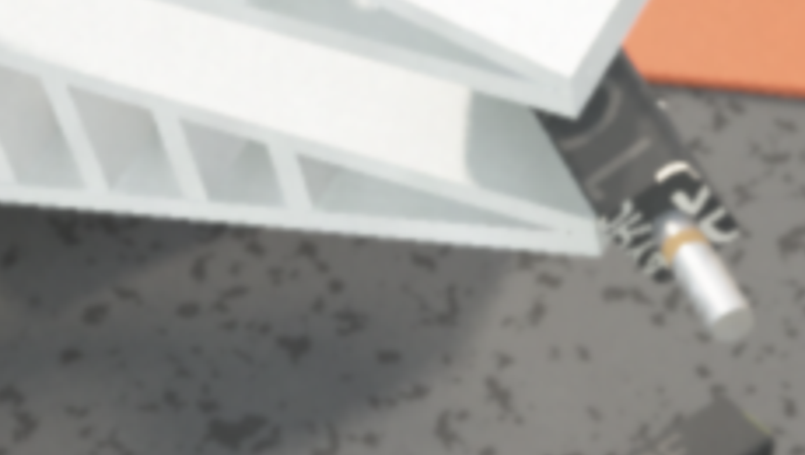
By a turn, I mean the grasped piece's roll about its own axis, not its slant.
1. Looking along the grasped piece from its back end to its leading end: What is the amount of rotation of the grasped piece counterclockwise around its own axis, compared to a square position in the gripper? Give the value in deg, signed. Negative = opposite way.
-20
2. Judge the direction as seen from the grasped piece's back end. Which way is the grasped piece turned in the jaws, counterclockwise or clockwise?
clockwise
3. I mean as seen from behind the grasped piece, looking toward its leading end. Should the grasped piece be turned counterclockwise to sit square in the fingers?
yes
